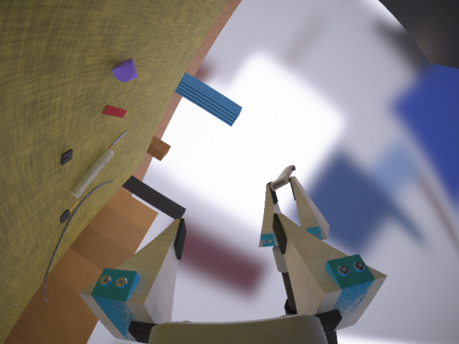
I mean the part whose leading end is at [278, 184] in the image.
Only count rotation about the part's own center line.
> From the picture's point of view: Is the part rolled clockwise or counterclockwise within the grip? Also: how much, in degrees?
15.4° counterclockwise
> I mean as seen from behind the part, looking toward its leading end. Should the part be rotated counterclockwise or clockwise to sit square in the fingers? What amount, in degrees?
15.4° counterclockwise
